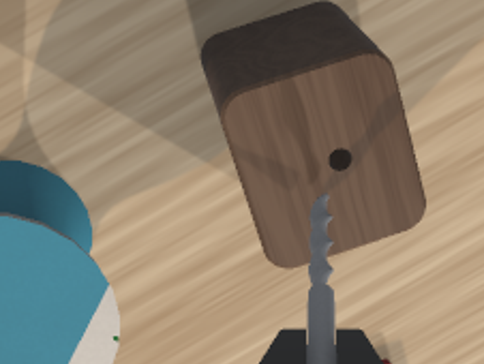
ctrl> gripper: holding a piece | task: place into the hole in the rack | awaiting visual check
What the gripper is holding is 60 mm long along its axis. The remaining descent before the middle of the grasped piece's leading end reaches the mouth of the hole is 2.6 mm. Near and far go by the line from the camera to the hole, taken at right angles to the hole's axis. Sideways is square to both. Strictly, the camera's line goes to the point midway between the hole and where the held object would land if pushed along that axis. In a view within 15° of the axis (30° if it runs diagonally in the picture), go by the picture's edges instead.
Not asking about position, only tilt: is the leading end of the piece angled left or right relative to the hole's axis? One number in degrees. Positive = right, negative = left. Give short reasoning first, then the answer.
Leading end at (321, 201)
30 mm back along its center line: (321, 283)
If it were straight, that would be at (360, 281)
The difference has a component of 36.0 px left
At about 6.78 px/mm, that's 36.0 / 6.78 = 5.3 mm
Its rear end leans asin(5.3 / 30) = 10° that way, so its leading end points right
Answer: +10

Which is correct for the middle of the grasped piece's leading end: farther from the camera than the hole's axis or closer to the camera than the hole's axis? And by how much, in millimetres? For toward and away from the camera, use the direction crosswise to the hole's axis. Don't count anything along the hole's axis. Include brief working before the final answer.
Leading end at (321, 201), hole at (340, 159)
Gap along the axis ≈ 2.6 mm
Pushed straight in, it lands at (318, 196)
Its miss has a component of 21.4 px farther from the camera
Scale that way ≈ 5.18 px/mm
Offset = 21.4 / 5.18 = 4.1 mm
Answer: Farther, 4.1 mm
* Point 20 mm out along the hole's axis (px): (367, 204)
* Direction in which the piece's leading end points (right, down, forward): [0.00, -0.40, 0.92]
